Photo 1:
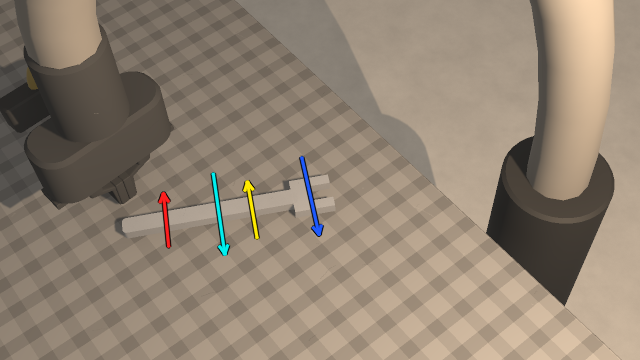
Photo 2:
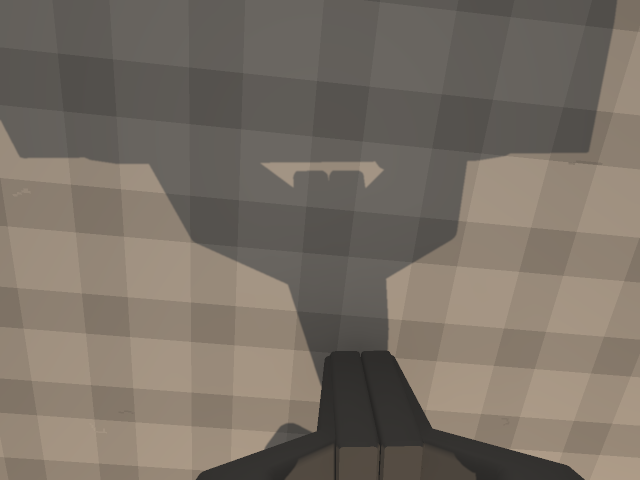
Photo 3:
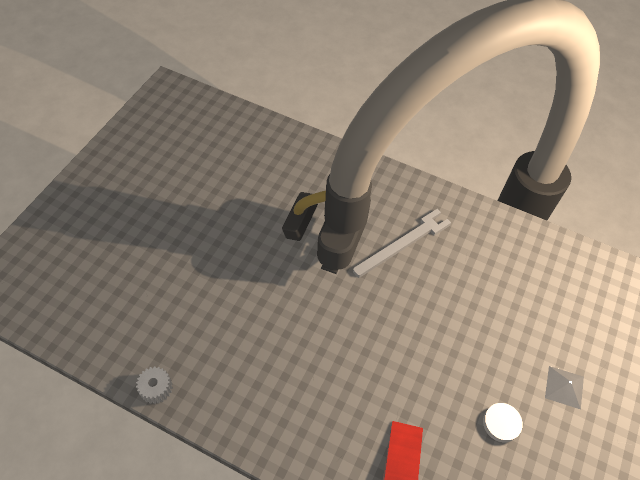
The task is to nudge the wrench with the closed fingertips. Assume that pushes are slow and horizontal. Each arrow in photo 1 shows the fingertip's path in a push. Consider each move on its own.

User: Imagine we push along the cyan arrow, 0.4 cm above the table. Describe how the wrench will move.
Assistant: It slides, and turns counterclockwise by about 40° (seen from above).

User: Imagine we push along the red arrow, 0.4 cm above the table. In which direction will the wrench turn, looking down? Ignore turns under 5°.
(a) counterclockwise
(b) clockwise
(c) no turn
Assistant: b

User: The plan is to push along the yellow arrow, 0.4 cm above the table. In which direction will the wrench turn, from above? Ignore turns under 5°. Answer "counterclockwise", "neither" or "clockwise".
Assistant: counterclockwise
